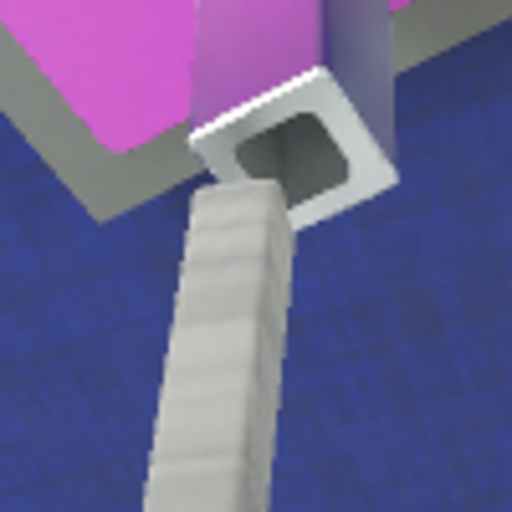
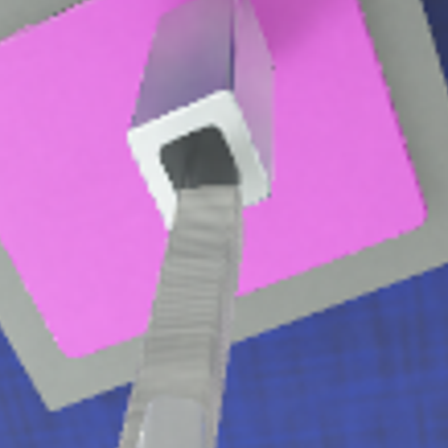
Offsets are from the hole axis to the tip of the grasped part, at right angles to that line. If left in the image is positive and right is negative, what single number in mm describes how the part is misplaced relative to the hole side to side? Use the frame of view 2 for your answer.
-2.4 mm
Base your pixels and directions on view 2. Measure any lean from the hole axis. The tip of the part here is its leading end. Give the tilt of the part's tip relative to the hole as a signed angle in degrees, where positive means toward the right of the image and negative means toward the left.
+2°
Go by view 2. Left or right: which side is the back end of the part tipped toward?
Left
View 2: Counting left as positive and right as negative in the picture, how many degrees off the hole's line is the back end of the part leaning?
2°
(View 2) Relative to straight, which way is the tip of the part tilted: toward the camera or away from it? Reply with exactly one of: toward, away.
toward
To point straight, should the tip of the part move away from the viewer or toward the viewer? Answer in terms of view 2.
away
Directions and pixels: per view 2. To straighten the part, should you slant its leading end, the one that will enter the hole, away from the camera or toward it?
away
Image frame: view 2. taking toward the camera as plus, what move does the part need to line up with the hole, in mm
+4.7 mm
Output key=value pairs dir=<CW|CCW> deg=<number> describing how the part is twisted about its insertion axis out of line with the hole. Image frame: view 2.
dir=CW deg=19
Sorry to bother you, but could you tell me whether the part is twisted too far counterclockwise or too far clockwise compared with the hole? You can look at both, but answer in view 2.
Clockwise
